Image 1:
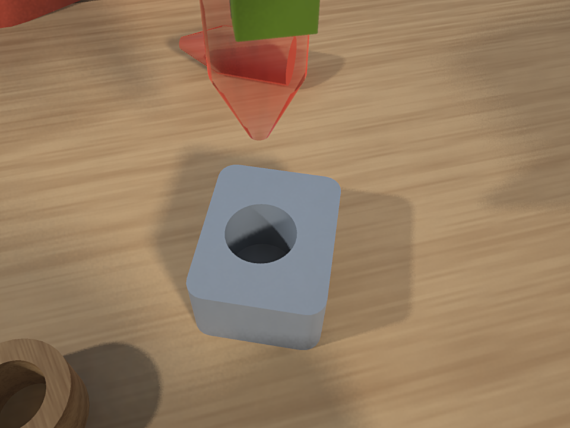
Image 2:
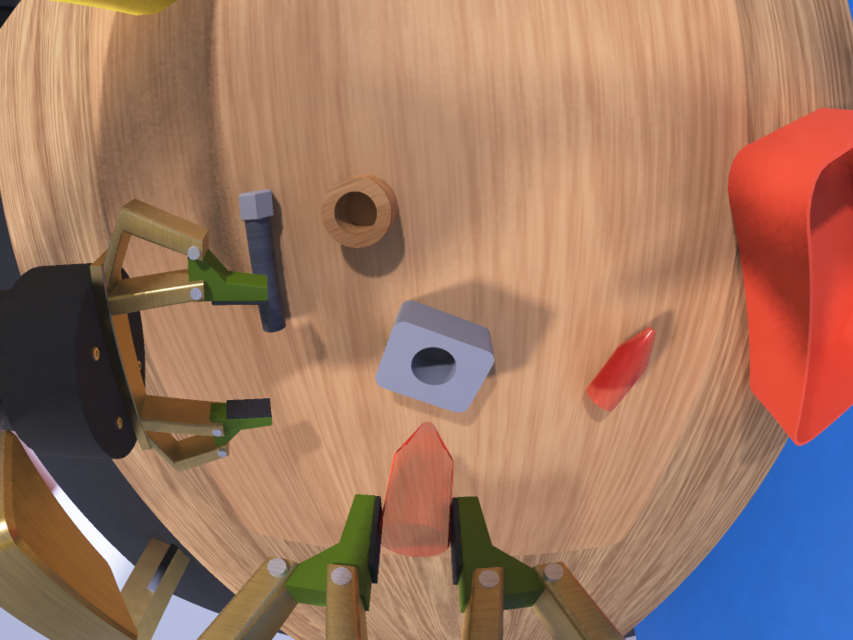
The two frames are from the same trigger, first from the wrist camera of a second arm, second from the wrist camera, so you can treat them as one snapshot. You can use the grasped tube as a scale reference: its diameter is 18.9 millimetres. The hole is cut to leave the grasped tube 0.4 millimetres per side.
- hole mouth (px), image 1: [260, 232]
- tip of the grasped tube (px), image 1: [259, 132]
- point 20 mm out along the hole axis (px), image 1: [259, 185]
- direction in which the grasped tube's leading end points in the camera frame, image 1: [-0.02, 0.60, 0.80]
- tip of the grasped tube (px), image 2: [427, 426]
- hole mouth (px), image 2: [433, 366]
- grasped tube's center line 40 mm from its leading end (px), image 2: [415, 524]
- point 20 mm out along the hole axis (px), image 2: [430, 395]
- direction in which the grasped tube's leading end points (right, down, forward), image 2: [0.09, -0.44, 0.89]
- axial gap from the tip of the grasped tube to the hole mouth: 37 mm
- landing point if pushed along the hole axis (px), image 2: [434, 367]
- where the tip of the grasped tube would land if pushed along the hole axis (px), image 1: [261, 231]
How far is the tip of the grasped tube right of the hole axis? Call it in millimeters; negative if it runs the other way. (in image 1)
0
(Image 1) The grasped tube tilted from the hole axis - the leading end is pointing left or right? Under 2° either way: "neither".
neither
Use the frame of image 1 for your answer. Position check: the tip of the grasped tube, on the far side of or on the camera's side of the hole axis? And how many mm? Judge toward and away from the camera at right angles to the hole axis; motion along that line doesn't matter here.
0 mm
